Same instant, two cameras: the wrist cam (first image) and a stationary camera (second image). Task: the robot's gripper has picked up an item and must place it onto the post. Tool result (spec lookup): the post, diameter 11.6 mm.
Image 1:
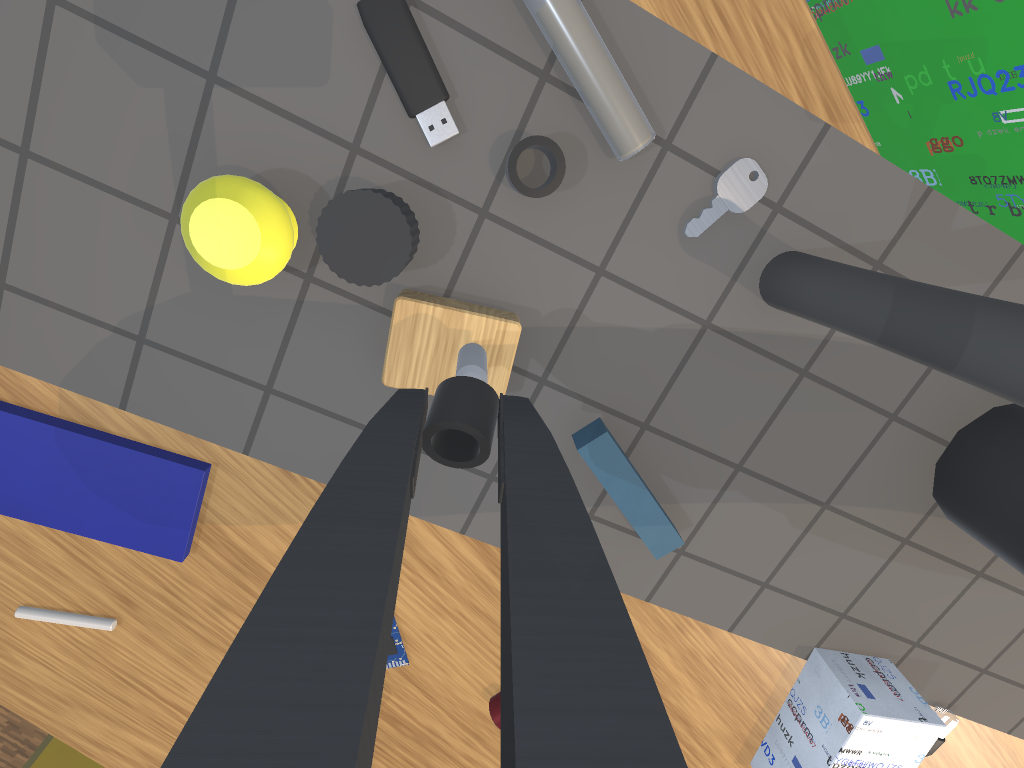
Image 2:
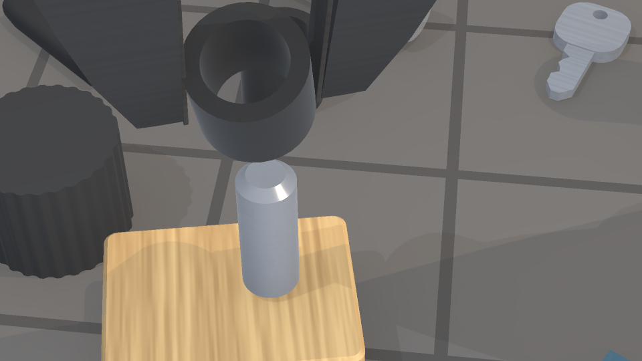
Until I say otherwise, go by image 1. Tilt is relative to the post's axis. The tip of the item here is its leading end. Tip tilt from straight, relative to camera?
23° toward the camera.
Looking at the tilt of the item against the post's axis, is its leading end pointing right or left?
right
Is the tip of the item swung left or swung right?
It's swung right.
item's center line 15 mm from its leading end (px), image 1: (458, 434)
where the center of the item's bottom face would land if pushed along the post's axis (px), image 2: (260, 173)
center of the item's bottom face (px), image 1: (467, 399)
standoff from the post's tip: 17.2 mm
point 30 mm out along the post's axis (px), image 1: (469, 416)
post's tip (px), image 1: (471, 382)
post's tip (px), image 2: (265, 173)
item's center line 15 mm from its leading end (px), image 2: (247, 72)
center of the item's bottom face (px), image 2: (256, 106)
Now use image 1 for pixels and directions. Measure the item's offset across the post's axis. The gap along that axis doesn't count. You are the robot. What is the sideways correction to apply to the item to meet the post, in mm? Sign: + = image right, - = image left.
+1.0 mm
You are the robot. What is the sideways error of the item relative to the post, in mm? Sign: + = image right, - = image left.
-1.0 mm
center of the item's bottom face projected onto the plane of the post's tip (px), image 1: (468, 381)
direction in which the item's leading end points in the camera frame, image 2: [0.04, 0.31, 0.95]
